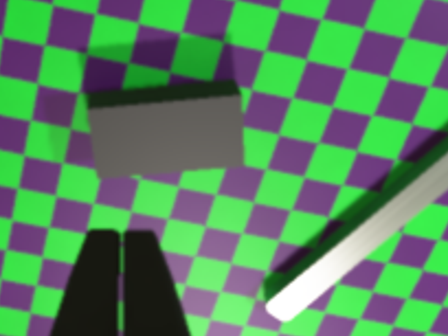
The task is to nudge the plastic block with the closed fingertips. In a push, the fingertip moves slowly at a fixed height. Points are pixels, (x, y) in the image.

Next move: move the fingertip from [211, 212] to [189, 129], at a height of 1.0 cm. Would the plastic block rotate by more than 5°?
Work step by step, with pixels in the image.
In the image, it goes mostly up.
The center of mass is at [165, 129].
The push's line passes right of the center of mass.
Pushing up, right of the center of mass, turns it counterclockwise.
Answer: Yes.
